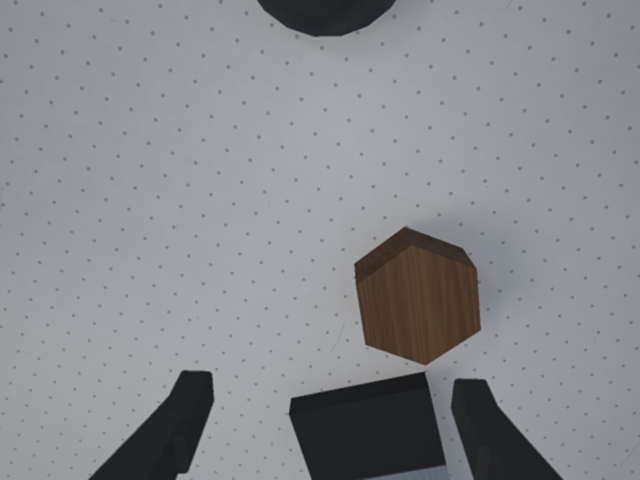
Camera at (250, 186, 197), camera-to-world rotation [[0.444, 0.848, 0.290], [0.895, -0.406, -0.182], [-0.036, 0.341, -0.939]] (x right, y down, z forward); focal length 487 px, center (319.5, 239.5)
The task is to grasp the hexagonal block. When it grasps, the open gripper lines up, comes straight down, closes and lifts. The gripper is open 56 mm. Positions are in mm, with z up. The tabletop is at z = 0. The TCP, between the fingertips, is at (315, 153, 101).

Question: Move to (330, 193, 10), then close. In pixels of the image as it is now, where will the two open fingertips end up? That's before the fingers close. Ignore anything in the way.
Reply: (370, 239) and (509, 242)

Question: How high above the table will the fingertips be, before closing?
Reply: 10 mm

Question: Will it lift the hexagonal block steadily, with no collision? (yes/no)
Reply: no

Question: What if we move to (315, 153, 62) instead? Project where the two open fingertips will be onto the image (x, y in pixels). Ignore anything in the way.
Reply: (243, 309) and (424, 314)

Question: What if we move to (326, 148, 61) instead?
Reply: (245, 340) and (420, 345)

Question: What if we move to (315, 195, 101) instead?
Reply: (374, 320) and (631, 327)

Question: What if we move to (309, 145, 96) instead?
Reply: (178, 367) and (407, 374)
